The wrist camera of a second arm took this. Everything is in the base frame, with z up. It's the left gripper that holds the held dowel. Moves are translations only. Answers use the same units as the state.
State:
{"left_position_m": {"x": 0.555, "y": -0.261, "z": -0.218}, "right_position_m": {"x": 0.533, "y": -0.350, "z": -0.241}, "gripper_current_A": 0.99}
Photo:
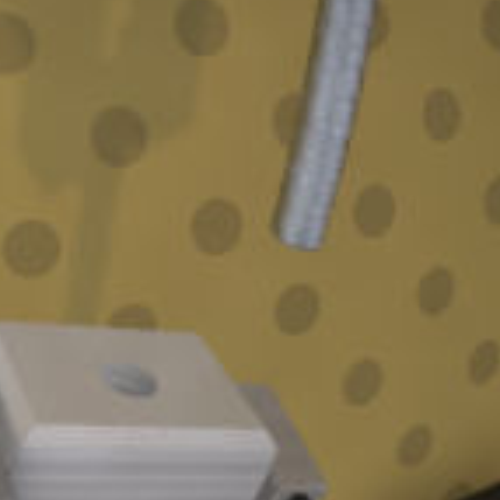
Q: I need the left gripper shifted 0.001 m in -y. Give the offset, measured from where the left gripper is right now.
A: {"x": 0.000, "y": -0.001, "z": 0.000}
